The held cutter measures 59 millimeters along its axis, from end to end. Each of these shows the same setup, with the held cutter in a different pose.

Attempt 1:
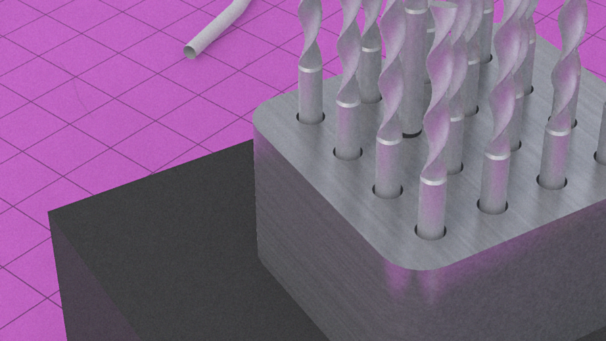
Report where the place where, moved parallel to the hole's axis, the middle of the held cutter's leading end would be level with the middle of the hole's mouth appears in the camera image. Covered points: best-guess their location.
(409, 129)

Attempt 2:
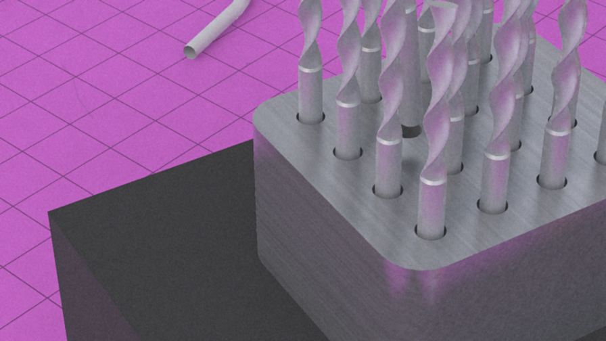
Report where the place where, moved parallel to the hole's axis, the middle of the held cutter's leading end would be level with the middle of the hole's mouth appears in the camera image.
(410, 141)

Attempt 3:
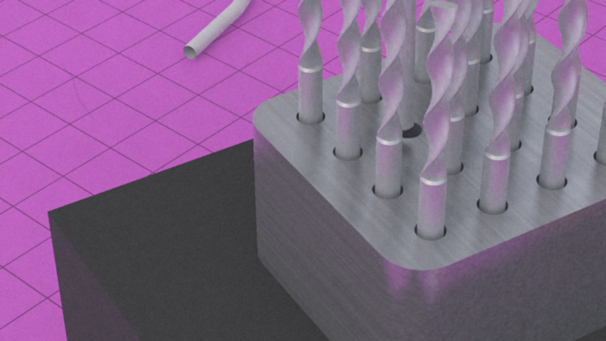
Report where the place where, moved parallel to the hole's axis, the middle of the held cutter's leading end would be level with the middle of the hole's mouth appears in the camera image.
(401, 137)

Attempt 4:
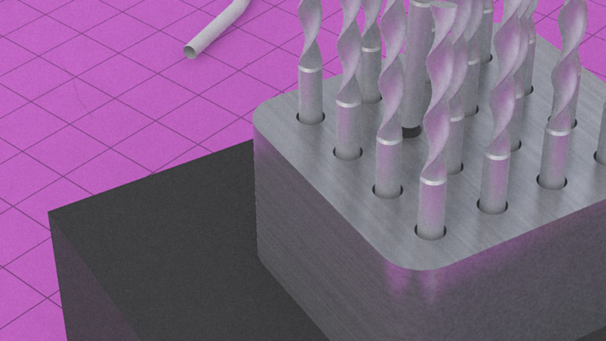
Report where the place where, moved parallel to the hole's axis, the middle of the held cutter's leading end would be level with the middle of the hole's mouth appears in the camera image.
(407, 129)

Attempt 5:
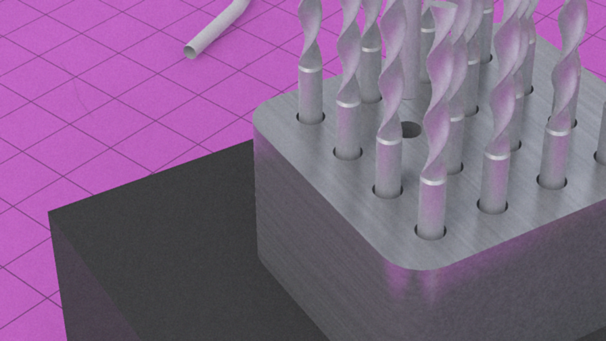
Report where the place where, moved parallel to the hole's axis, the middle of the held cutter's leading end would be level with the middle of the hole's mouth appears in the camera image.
(405, 138)

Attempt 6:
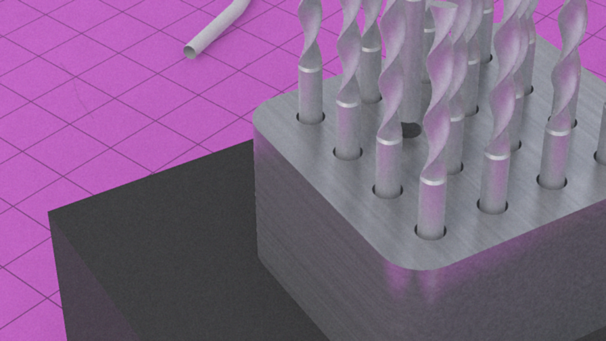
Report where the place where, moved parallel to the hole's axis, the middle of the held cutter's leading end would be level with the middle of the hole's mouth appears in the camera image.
(407, 129)

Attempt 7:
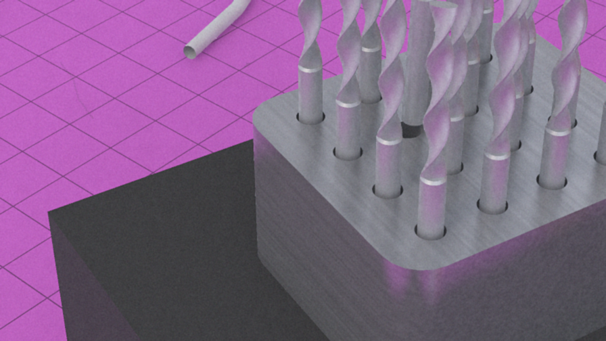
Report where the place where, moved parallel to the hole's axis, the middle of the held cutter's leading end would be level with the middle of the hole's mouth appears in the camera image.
(413, 124)

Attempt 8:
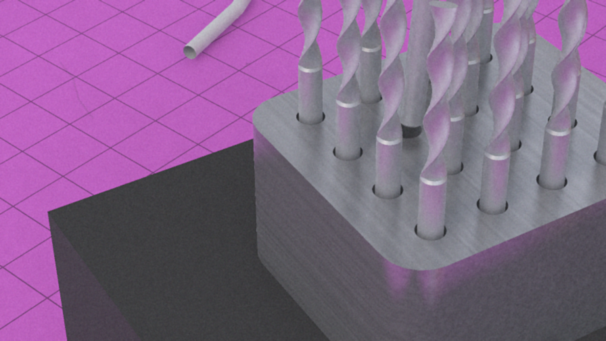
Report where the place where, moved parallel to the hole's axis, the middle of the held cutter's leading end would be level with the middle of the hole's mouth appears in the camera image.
(410, 132)
